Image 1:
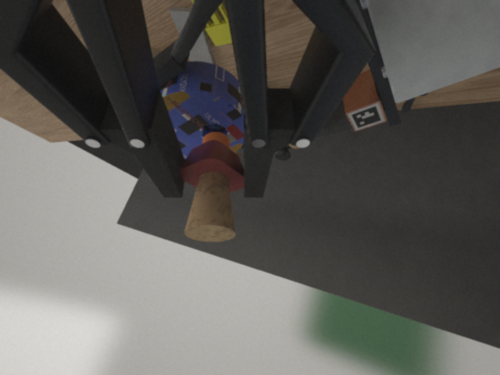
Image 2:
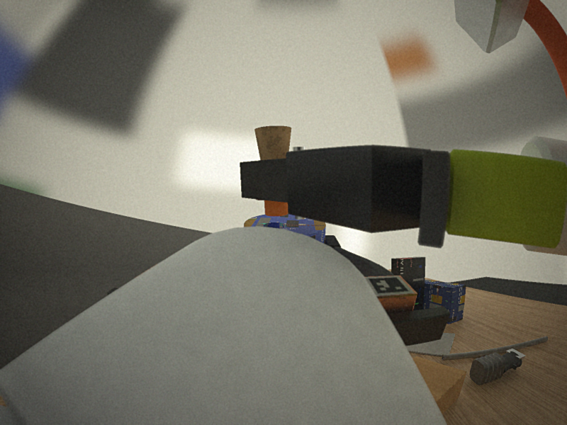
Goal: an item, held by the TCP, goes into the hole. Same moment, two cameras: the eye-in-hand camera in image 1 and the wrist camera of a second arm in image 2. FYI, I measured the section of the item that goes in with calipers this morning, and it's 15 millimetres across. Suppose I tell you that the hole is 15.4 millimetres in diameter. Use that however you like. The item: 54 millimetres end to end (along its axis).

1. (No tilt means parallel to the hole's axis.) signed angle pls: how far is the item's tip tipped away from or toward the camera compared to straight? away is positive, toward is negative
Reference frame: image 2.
-2°
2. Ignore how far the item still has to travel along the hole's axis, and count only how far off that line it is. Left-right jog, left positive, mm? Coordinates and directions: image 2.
1 mm
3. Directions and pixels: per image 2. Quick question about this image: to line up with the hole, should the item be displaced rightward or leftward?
It should be displaced leftward.
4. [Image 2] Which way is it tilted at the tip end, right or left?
right
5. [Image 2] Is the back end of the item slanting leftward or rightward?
It slants leftward.
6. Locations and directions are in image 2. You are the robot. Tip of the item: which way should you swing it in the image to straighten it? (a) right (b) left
b
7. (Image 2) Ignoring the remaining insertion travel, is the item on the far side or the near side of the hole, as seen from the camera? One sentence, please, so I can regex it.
It is on the near side.
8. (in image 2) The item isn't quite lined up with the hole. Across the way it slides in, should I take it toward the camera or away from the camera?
away
